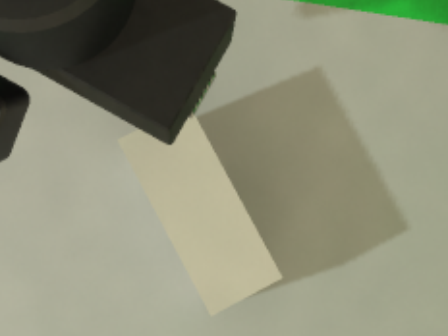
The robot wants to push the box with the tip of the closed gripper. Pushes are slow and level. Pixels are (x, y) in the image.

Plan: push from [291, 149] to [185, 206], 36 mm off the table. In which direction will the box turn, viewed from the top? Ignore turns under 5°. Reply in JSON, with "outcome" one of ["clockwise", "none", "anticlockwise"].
{"outcome": "anticlockwise"}
